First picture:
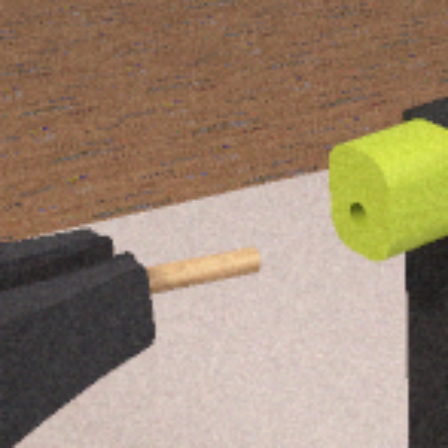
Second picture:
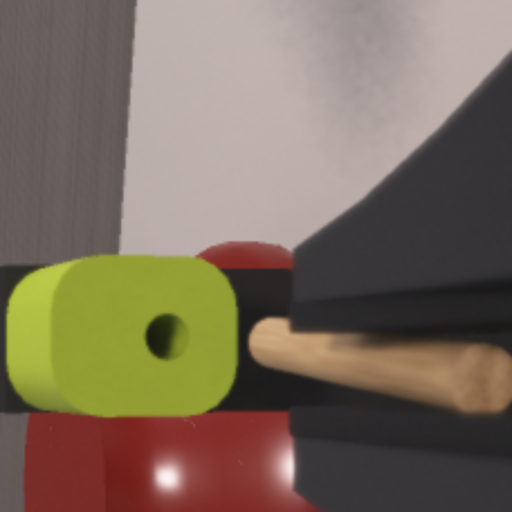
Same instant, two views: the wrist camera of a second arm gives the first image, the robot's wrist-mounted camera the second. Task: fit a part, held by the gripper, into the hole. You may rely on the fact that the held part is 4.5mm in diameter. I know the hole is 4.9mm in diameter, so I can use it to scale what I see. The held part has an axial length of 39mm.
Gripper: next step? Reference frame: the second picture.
Swing the part's back end 4° up in the image and 7° away from the camera, pivoting on its leading end. Move the part 1 mm up in the image and 2 mm toward the camera. Then push it straight in.
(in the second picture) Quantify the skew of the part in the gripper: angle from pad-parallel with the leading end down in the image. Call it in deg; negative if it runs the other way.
-5
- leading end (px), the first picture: (254, 259)
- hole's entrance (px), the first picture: (358, 215)
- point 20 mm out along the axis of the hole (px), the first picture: (265, 250)
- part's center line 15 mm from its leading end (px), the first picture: (173, 275)
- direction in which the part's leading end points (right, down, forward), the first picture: [0.83, -0.17, 0.53]
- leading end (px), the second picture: (273, 342)
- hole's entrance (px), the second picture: (167, 336)
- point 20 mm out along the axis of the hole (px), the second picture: (249, 331)
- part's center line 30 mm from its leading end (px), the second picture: (418, 368)
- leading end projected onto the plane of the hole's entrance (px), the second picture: (181, 346)
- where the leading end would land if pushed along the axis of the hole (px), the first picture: (355, 221)
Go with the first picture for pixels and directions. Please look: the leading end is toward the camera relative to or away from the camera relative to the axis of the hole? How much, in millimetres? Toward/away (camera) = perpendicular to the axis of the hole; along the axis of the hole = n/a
away, 2 mm
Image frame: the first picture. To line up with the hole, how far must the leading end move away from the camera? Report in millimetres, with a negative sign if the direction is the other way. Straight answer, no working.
-2
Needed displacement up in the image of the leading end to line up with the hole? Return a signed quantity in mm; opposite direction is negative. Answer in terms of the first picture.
1
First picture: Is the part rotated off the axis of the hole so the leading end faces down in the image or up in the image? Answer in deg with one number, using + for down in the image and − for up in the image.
8
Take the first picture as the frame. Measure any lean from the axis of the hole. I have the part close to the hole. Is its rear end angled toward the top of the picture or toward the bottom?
Top
